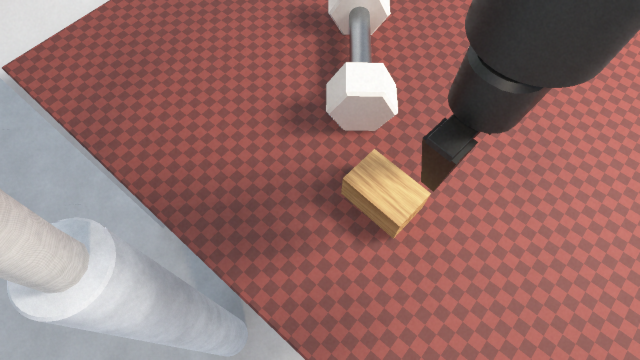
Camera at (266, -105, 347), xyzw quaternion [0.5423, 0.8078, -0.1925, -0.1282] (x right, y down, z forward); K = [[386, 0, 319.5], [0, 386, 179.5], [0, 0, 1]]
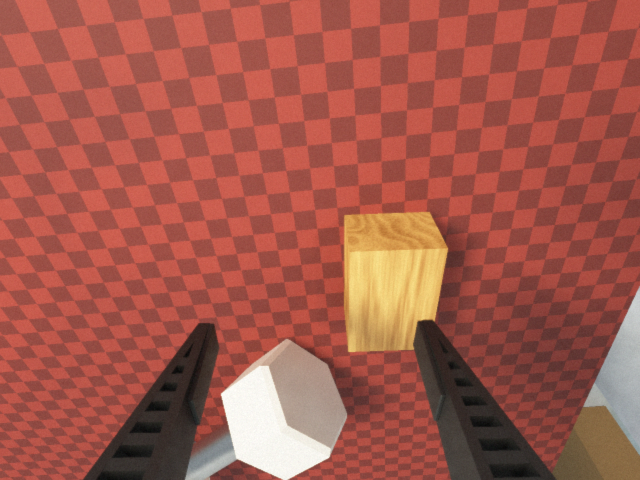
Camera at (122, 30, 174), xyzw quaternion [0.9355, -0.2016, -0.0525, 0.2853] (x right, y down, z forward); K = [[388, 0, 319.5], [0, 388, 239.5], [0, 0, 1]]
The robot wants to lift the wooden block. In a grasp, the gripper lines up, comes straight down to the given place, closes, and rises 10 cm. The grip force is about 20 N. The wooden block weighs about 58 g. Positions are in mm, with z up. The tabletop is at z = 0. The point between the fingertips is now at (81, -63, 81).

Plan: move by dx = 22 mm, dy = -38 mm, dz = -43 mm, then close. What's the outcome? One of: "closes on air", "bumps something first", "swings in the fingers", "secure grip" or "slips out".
closes on air

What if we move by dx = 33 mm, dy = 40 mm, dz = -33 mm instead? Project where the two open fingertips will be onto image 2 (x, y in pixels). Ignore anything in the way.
(256, 160) and (454, 158)

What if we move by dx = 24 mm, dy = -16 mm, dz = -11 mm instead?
(300, 320) and (481, 318)

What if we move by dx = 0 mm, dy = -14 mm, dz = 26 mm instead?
(224, 428) and (446, 424)

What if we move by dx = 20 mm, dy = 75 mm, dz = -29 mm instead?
(156, 80) and (386, 78)
